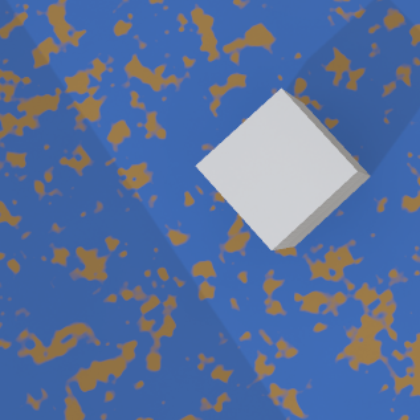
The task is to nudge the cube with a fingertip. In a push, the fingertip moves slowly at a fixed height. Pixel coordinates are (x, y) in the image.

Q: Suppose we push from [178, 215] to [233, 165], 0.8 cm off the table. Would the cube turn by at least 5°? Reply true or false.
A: true
